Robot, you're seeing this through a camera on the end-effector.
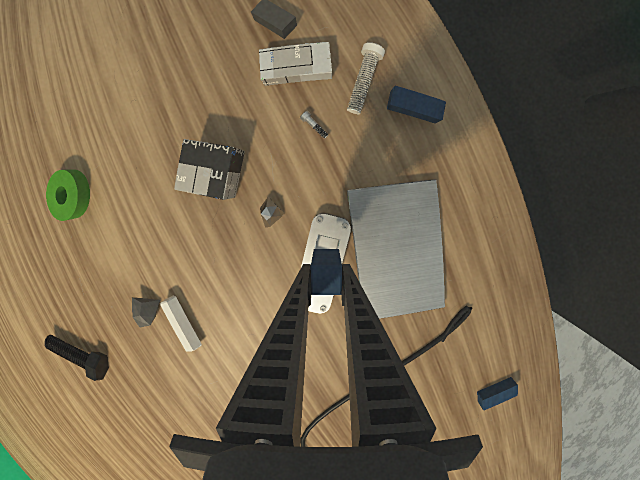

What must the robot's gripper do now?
Turn the held piece 14.1° clockwise, as seen from its rear end. Then guide it straight in.
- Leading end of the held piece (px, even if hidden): (326, 260)
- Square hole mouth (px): (326, 248)
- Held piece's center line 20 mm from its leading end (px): (326, 268)
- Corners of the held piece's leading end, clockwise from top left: (315, 249), (337, 249), (337, 271), (315, 271)
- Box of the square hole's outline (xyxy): [313, 235, 339, 260]

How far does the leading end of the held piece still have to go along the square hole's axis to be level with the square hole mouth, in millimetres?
Can't tell exactly when looking along the axis: probably 32 to 59 mm. A side view would settle it.
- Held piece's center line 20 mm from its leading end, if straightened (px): (326, 268)
